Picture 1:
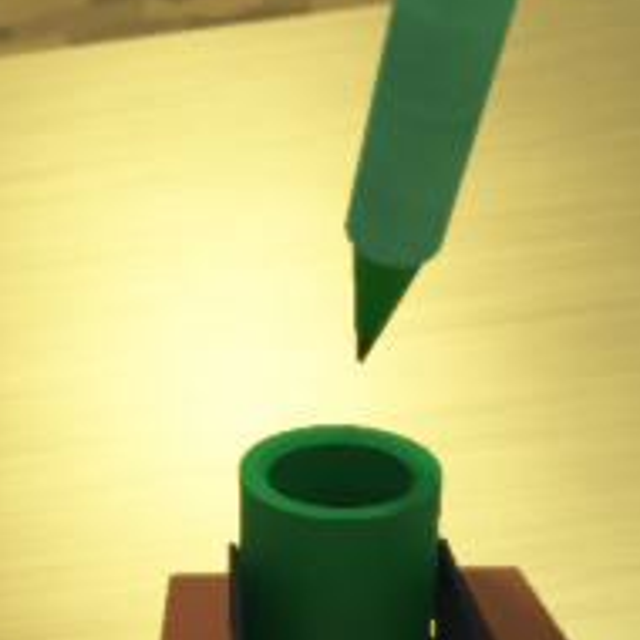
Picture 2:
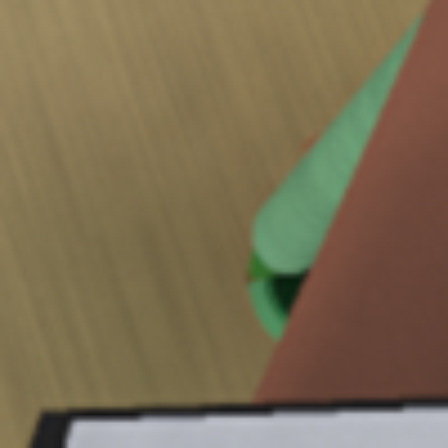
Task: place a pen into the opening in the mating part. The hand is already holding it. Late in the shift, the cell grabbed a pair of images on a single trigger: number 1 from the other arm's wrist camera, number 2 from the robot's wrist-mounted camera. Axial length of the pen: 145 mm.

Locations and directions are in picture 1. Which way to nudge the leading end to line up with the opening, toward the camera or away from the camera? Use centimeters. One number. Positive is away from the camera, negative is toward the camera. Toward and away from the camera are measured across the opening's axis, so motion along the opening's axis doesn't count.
-0.7
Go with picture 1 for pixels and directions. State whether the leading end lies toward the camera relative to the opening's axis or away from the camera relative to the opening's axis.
away
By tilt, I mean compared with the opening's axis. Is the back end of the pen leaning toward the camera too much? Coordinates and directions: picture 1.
Yes
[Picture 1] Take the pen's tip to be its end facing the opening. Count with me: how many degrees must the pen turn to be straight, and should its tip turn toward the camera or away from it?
27.6 degrees, toward the camera.
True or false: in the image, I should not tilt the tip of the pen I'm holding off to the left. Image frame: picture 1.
True
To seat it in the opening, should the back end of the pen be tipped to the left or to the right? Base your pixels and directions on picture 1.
left
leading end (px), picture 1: [360, 359]
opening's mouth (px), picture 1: [340, 468]
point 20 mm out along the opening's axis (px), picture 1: [347, 237]
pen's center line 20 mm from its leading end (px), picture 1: [404, 190]
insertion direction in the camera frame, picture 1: [0.01, 0.91, 0.42]
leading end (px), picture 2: [248, 279]
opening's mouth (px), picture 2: [325, 268]
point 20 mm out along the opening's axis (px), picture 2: [297, 270]
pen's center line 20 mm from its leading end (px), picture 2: [301, 219]
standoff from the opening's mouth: 0.7 cm
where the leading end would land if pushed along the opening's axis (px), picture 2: [259, 278]
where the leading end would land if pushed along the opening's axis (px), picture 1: [357, 431]
